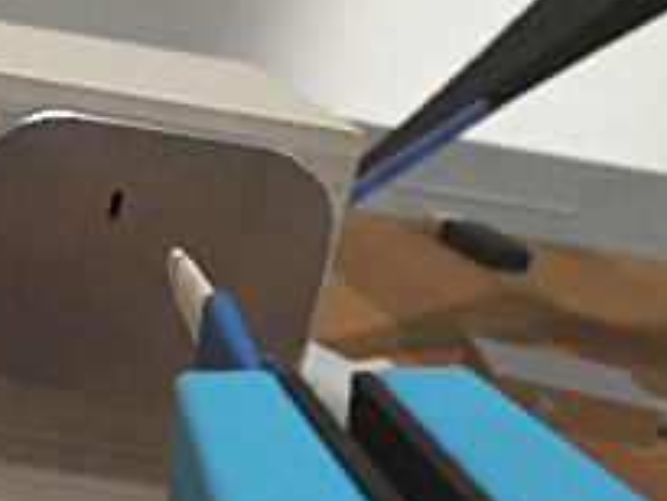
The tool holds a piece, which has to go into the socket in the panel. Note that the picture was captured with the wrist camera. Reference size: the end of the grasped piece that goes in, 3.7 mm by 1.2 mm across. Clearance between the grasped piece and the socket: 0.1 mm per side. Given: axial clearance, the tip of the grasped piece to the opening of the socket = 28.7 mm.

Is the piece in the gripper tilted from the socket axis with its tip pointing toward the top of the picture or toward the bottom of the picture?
Up
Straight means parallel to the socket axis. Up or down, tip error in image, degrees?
Up 4°
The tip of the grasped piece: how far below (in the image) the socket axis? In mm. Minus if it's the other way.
-2.9
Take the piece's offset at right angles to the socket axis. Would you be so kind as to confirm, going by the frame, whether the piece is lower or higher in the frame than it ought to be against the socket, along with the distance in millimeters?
Higher, 2.9 mm
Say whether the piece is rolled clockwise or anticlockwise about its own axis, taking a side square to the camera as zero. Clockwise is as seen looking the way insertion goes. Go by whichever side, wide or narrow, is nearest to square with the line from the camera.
Clockwise
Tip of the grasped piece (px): (172, 259)
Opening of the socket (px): (115, 205)
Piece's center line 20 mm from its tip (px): (223, 350)
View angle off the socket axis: 20 deg
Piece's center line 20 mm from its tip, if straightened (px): (228, 335)
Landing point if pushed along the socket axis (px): (115, 182)
